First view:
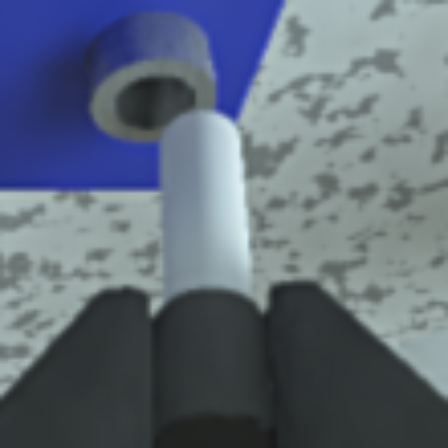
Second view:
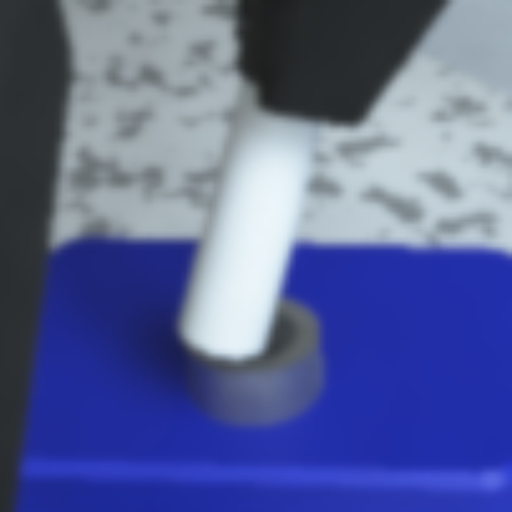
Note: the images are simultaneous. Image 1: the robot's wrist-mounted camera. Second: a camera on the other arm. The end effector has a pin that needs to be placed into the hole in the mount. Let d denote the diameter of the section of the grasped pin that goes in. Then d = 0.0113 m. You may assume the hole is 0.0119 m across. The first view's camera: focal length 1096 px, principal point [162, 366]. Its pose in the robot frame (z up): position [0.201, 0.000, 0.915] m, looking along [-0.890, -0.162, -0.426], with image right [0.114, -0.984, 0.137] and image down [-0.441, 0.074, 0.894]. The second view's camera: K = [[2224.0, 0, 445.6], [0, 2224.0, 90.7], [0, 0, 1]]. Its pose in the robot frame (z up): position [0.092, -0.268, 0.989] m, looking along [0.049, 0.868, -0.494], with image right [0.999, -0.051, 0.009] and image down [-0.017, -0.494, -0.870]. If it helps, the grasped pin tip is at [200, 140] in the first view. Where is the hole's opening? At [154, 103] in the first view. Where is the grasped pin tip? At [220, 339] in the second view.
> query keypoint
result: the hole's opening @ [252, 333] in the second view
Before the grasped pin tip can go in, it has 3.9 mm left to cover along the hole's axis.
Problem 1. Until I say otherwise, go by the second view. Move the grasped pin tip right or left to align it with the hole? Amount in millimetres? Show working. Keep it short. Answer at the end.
Tip at [220, 339], hole at [252, 333]
Gap along the axis ≈ 3.9 mm
Pushed straight in, it lands at [221, 363]
Its miss has a component of 32.7 px left
Scale that way ≈ 7.66 px/mm
Offset = 32.7 / 7.66 = 4.3 mm
Answer: right, 4.3 mm
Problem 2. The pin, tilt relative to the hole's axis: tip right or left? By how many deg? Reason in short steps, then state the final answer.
Tip at [220, 339]
30 mm back along its center line: [275, 128]
If it were straight, that would be at [210, 139]
The difference has a component of 65.5 px right
At about 8.13 px/mm, that's 65.5 / 8.13 = 8.1 mm
Its rear end leans asin(8.1 / 30) = 16° that way, so its tip points left
Answer: left, 16°
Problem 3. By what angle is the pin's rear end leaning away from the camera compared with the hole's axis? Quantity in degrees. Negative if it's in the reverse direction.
+8
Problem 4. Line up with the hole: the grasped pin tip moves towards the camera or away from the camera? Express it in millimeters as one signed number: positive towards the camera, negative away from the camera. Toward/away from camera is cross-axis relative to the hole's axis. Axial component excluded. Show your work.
The second view: tip at [220, 339], hole at [252, 333]
The first view: tip at [200, 140], hole at [154, 103]
Let g be the gap along the axis, d the offset away from the second view's camera, and s the offset to the right in the second view
s ≈ -4.3 mm
In the second view it looks -0.6 mm out along the axis: 0.81 g + 0.58 d + 0.01 s = -0.6
In the first view it looks 5.6 mm across the axis (right is positive): -0.99 d + 0.16 s = 5.6
Solving: g = 3.9 mm, d = -6.4 mm
Answer: -6.4
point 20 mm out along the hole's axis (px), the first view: [174, 221]
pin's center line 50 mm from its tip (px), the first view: [212, 410]
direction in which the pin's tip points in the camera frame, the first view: [-0.01, -0.75, 0.66]
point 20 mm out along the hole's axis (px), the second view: [247, 205]
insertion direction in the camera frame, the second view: [-0.01, 0.87, 0.49]
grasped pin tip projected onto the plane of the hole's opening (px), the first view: [196, 119]
